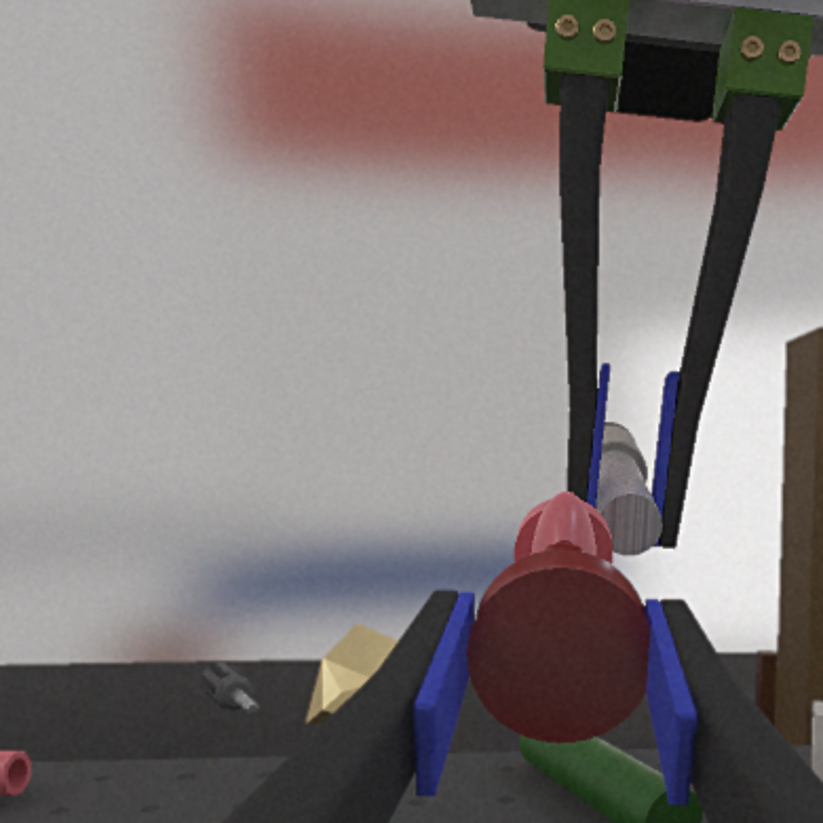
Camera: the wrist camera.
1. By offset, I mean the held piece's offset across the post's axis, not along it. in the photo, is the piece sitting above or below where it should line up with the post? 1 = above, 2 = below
2
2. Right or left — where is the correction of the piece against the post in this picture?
Right
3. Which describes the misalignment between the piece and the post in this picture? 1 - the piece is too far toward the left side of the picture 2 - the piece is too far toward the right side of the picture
1
